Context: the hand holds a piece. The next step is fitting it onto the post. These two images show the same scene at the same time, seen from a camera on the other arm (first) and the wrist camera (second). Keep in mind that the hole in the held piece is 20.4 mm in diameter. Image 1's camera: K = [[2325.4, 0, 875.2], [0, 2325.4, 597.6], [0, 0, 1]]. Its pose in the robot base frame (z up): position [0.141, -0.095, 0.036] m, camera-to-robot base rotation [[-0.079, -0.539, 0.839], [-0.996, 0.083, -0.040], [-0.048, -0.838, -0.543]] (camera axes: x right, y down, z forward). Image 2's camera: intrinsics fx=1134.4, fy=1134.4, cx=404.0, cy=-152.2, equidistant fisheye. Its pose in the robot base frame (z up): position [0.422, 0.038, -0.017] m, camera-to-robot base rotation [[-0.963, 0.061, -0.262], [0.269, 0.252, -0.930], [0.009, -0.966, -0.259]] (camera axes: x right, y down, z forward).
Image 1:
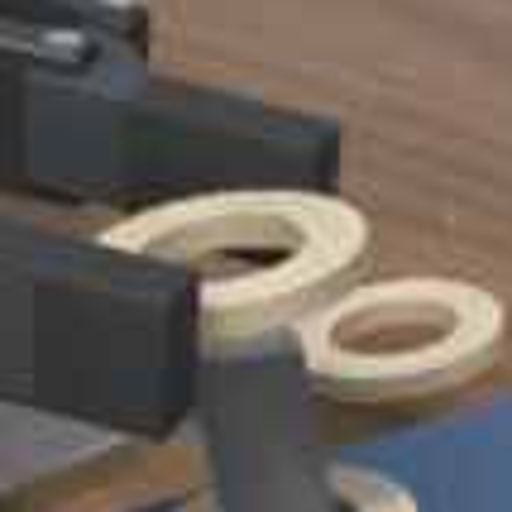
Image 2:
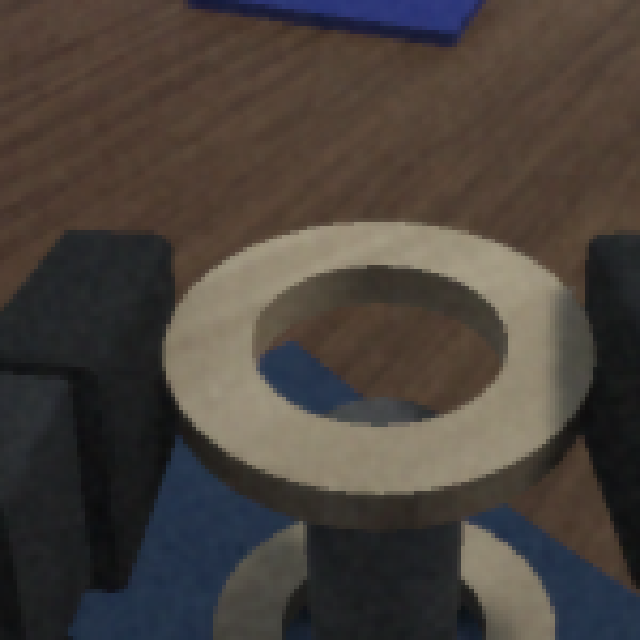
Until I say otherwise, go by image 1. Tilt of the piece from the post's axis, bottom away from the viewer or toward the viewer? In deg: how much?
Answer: 0.0°
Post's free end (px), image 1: [240, 339]
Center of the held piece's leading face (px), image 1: [228, 280]
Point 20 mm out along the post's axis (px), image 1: [207, 187]
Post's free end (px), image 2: [383, 443]
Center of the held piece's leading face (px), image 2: [379, 378]
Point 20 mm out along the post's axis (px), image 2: [383, 259]
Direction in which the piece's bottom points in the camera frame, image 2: [-0.01, 0.97, 0.26]
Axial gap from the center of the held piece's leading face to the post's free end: 7.7 mm
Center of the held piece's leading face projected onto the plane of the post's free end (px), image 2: [379, 443]
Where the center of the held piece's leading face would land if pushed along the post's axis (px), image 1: [241, 338]
